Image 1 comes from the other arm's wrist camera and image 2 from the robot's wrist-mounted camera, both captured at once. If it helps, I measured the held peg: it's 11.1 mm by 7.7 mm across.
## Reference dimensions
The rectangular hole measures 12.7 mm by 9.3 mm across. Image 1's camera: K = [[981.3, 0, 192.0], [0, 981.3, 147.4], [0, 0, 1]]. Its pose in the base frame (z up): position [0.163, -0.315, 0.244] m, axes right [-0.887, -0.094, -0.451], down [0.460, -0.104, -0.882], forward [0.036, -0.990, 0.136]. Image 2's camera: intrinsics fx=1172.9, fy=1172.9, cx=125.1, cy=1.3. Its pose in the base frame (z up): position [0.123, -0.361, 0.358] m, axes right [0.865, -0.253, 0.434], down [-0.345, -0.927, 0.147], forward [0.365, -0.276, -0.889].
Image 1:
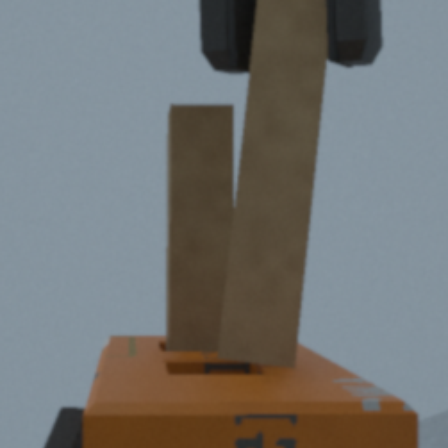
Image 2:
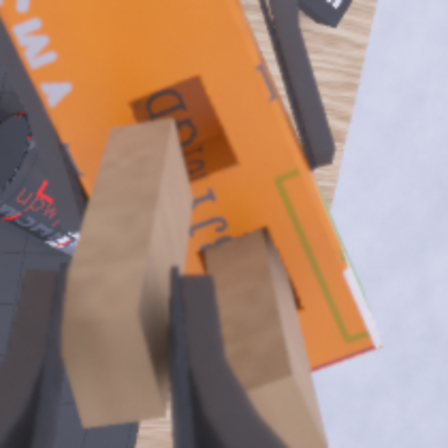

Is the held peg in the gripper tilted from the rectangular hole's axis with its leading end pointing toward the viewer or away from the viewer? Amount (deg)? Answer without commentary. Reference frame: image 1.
Toward, 0.4 degrees

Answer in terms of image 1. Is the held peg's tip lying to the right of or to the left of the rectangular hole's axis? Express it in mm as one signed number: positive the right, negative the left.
4.7

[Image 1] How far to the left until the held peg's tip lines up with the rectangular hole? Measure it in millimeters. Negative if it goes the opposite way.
4.7

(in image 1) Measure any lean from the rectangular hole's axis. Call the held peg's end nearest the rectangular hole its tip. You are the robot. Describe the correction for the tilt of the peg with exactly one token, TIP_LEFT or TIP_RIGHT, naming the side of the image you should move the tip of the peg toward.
TIP_RIGHT

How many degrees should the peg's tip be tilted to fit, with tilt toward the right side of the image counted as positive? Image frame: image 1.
6.4°

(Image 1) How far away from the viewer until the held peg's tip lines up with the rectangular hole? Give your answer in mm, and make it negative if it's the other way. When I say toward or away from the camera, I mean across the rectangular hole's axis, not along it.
-2.3

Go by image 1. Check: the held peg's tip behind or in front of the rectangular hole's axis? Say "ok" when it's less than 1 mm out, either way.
Behind

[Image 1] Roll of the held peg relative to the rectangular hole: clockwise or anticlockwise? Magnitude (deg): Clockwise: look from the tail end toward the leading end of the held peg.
Clockwise, 10.2 degrees

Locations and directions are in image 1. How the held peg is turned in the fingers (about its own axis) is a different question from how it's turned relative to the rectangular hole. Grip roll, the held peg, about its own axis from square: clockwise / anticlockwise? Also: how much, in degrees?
Anticlockwise, 15.2 degrees
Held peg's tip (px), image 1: [258, 358]
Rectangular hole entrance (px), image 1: [213, 366]
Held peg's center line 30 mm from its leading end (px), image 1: [289, 75]
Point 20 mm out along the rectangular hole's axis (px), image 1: [213, 170]
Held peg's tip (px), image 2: [152, 164]
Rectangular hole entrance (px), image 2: [183, 134]
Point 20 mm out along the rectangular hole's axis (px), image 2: [190, 210]
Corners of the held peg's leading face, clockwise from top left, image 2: [110, 128], [172, 117], [193, 199], [131, 209]
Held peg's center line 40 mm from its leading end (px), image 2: [110, 368]
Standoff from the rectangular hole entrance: 0.7 mm
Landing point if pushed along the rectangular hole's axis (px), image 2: [152, 161]
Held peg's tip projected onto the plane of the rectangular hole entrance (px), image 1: [258, 364]

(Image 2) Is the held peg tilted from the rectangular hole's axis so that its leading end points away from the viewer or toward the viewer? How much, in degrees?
Toward, 1.9 degrees

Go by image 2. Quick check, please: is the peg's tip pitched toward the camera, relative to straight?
Yes
